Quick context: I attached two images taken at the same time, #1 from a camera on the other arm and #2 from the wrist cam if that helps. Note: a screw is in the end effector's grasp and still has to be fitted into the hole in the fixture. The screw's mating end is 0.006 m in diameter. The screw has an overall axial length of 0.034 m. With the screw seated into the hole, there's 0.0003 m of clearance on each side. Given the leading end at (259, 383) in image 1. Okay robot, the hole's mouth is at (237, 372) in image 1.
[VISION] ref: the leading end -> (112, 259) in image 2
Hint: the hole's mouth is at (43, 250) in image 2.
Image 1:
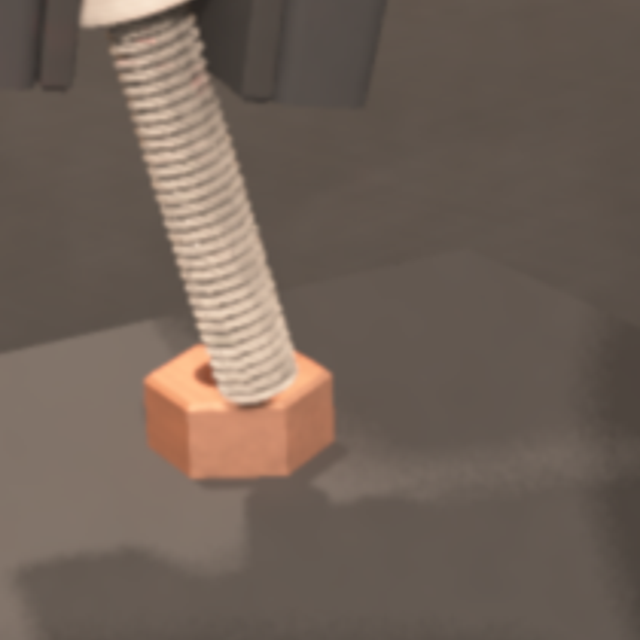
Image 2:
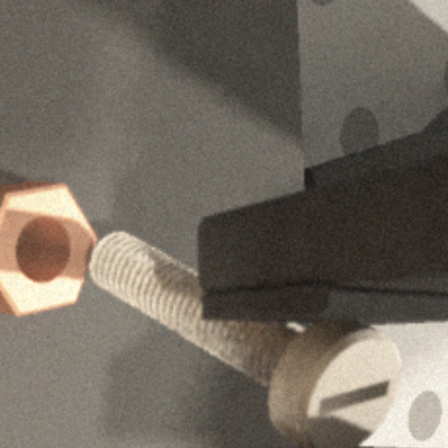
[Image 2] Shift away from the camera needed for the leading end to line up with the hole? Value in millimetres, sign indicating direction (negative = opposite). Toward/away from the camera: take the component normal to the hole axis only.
-7.1

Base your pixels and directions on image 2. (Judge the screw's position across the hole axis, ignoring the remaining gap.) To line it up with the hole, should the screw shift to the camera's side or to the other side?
the camera's side

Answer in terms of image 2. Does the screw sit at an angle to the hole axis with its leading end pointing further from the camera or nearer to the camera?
Nearer

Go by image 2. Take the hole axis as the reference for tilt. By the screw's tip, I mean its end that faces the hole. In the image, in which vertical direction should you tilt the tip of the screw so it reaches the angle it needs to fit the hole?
Down

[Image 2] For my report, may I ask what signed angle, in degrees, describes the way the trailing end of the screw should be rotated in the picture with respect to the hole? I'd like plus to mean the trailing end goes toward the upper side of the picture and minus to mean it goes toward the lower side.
+14°
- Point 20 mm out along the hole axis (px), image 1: (226, 109)
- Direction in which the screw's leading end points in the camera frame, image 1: [0.27, 0.89, 0.37]
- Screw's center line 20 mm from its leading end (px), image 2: (244, 334)
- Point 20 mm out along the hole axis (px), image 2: (178, 270)
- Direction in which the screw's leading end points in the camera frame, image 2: [-0.55, -0.40, 0.74]
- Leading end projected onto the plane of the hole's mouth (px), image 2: (100, 257)
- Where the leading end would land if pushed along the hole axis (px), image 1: (260, 408)

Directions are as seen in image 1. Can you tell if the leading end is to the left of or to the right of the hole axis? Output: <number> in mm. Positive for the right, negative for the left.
1.6

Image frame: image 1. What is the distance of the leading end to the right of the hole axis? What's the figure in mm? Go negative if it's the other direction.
1.6

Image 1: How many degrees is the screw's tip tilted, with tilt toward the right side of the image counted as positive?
13°

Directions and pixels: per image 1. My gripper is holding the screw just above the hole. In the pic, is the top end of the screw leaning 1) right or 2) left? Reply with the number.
2
